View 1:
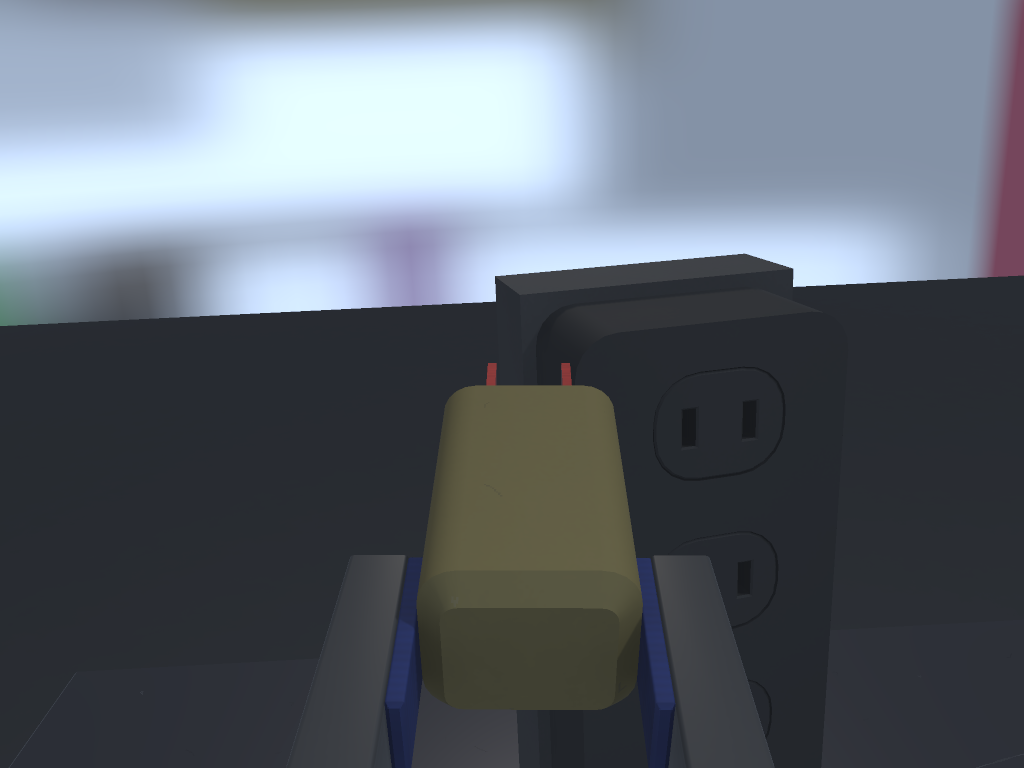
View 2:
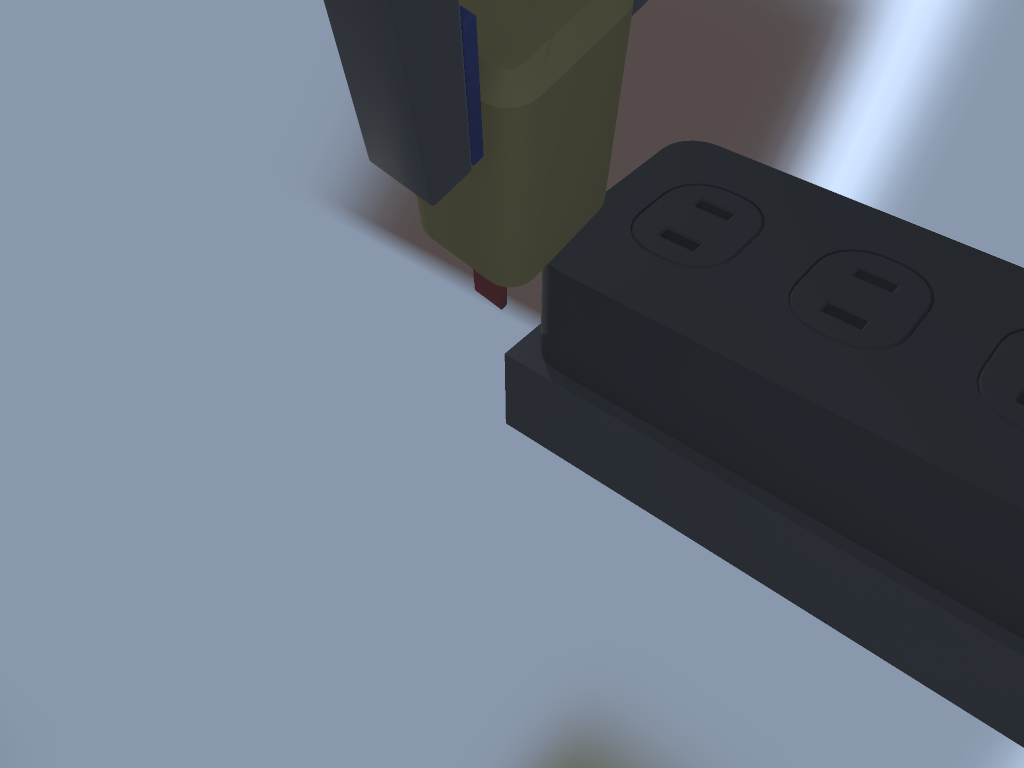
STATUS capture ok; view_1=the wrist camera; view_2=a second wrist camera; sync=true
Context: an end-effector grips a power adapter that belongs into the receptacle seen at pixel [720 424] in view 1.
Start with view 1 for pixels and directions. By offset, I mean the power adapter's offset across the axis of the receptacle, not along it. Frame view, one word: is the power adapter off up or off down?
up
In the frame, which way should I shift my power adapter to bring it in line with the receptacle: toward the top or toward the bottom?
bottom
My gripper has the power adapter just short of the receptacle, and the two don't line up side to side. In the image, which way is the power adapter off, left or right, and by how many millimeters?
Left, 39.4 mm
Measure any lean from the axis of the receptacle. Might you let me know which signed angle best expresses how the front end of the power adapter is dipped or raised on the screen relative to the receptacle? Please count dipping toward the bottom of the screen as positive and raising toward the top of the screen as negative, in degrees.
-14°
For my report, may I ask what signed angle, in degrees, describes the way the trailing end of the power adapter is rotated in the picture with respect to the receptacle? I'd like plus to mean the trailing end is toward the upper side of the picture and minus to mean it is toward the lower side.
-14°
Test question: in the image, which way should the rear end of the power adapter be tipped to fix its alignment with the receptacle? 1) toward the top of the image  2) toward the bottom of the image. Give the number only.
1
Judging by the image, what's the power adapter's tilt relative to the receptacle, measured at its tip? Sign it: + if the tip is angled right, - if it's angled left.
15°
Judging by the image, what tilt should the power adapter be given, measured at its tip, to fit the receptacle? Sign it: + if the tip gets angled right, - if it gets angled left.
-15°
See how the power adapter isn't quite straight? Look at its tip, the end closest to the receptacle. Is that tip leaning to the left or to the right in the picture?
Right
